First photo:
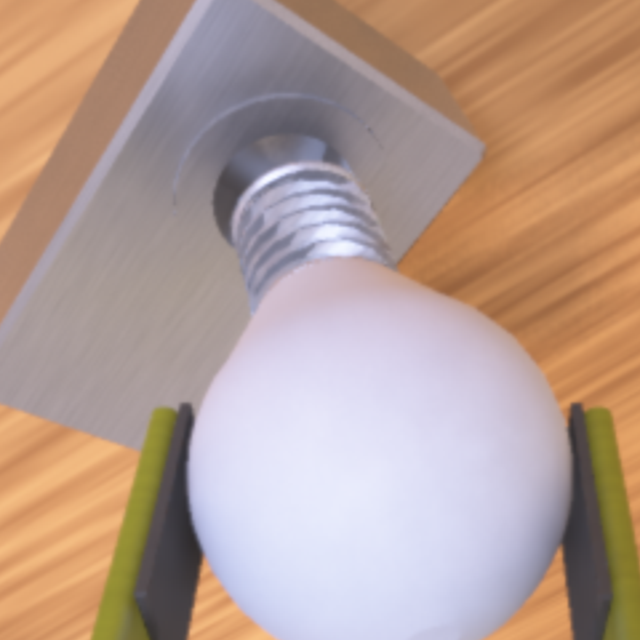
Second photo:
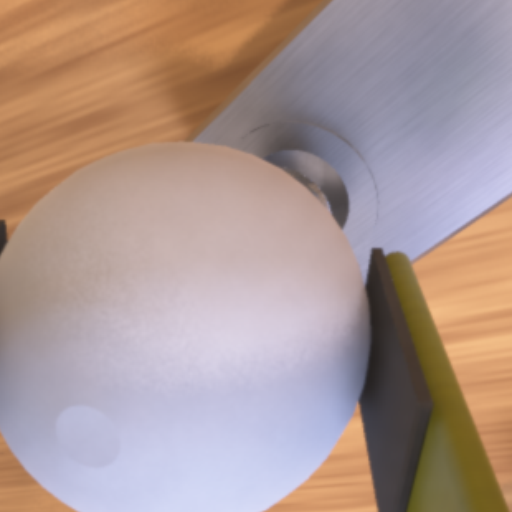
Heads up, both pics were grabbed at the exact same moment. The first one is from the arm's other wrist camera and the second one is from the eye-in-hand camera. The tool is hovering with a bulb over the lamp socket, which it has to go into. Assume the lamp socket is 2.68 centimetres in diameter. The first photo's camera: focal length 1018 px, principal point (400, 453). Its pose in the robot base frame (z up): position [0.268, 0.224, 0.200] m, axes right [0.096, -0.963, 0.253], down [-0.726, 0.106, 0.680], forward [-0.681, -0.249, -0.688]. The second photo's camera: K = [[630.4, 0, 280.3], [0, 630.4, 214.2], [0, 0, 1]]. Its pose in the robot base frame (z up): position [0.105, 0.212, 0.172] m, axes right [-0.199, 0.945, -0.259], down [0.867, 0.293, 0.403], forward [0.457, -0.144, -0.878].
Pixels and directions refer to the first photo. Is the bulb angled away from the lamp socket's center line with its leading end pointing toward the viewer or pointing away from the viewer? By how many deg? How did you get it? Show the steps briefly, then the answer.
If it were straight, the bulb would be seen about 32° from end-on
It's seen about 41° from end-on
Its rear end leans 41 - 32 = 9° away from the viewer, so its leading end points toward the viewer
Answer: toward, 9°
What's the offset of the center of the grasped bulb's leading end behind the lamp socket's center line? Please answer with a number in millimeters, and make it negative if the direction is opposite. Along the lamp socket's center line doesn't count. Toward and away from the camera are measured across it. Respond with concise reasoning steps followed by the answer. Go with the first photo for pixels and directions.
The first photo: leading end at (302, 217), lamp socket at (285, 202)
The second photo: leading end at (279, 218), lamp socket at (295, 202)
Let g be the gap along the axis, d the offset away from the first photo's camera, and s the offset to the right in the first photo
s ≈ 1.9 mm
In the first photo it looks 3.4 mm out along the axis: 0.52 g + 0.85 d - 0.01 s = 3.4
In the second photo it looks 5.1 mm out along the axis: 0.45 g - 0.73 d + 0.51 s = 5.1
Solving: g = 7.9 mm, d = -0.8 mm
Answer: -0.8
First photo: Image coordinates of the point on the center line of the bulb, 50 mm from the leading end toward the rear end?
(367, 431)
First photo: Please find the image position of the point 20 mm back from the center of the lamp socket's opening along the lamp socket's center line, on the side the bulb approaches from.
(306, 262)
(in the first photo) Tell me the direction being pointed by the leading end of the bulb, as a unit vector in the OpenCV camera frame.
[-0.25, -0.77, 0.58]
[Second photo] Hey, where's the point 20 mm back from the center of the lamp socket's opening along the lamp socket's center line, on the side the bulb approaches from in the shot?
(273, 237)
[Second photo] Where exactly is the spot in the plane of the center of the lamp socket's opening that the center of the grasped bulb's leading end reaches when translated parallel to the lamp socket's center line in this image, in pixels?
(288, 205)
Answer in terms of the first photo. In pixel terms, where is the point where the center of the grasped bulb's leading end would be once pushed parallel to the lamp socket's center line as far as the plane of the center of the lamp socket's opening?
(294, 195)
